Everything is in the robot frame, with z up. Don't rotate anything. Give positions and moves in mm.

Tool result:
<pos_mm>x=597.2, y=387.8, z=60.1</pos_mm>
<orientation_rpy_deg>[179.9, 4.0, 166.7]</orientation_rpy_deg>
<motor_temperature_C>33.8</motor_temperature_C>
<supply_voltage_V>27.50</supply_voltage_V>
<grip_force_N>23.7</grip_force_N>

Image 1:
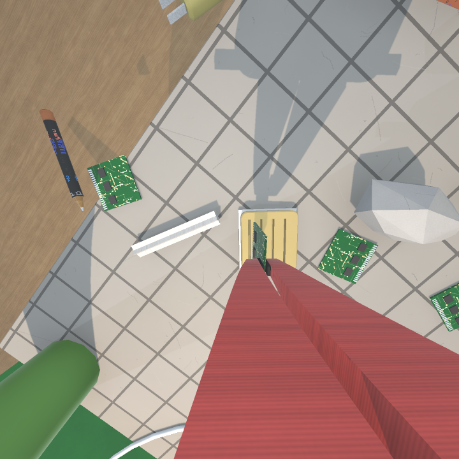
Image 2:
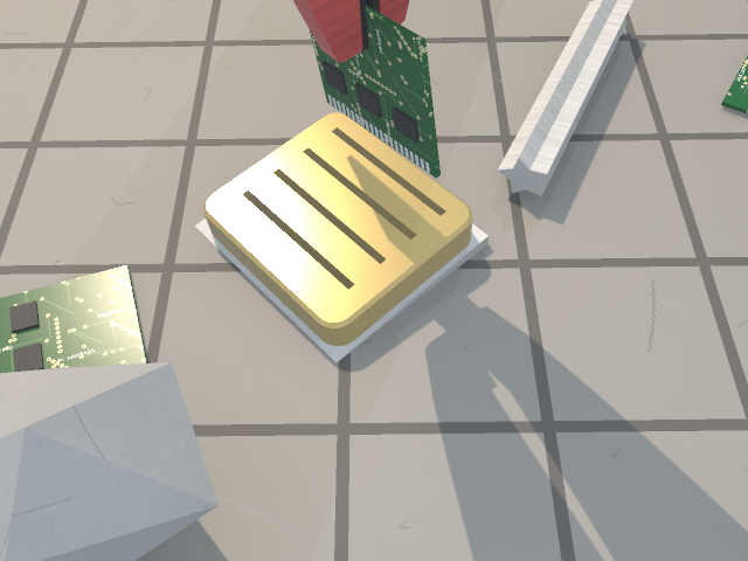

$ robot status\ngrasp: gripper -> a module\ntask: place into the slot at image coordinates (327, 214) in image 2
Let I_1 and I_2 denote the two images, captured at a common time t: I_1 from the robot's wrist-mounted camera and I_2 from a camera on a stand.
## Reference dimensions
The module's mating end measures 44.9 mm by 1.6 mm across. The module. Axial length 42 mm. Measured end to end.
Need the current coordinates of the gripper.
x=597.2, y=387.8, z=60.1
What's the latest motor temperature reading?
33.8 C
